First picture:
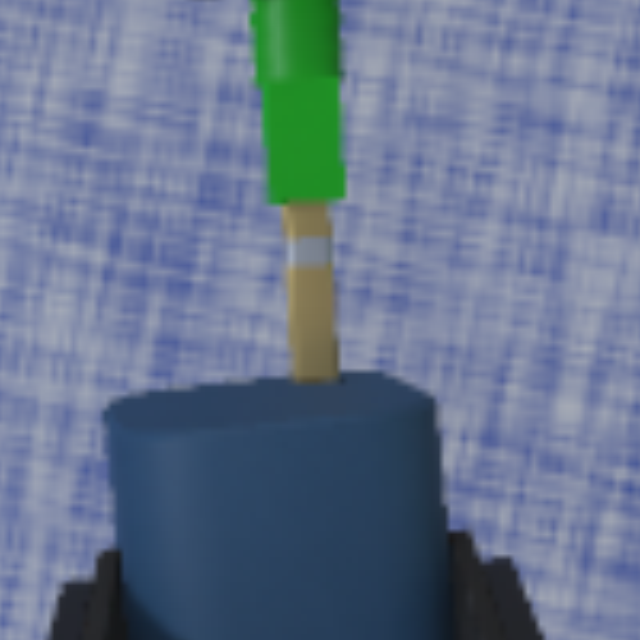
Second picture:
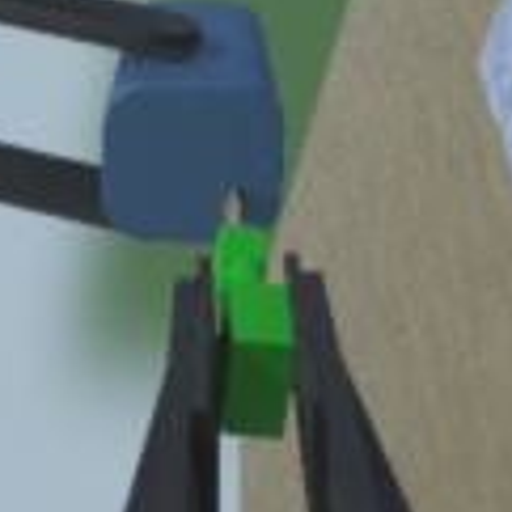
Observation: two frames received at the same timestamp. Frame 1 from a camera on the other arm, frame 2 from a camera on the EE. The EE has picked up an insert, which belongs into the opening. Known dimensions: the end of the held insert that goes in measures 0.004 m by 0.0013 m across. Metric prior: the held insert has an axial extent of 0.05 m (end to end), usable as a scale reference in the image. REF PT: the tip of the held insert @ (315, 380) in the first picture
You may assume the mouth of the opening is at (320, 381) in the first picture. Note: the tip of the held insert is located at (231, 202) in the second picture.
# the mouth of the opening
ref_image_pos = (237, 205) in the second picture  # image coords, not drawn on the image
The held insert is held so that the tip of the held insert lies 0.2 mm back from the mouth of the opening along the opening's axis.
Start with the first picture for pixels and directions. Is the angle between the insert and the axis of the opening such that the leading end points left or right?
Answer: Left
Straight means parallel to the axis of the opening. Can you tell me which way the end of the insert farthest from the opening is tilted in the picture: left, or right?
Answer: Right
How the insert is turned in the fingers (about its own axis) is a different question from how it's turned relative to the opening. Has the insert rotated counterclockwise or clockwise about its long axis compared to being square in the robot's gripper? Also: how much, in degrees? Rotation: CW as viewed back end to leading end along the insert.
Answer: Unclear from this view: probably between 24.0 degrees clockwise and 13.0 degrees counterclockwise. A closer look or another angle would help.
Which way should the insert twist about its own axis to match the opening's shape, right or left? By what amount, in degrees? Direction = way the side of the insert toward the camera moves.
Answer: Hard to tell from this view: probably between 5.0 degrees left and 31.0 degrees right. I'd look again from closer, or from another side.
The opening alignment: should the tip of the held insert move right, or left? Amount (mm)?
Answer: 0 mm
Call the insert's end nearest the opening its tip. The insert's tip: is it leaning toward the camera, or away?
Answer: toward
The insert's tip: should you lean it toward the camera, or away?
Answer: away
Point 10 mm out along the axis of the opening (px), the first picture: (309, 262)
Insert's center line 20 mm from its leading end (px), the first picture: (302, 140)
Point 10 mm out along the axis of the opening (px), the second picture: (239, 231)
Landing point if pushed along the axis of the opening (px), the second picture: (231, 201)
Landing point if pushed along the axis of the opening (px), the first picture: (315, 383)
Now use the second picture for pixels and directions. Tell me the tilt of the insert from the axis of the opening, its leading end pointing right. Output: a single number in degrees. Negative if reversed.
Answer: -1.7
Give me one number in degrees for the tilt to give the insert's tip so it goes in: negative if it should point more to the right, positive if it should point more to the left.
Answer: -1.7°
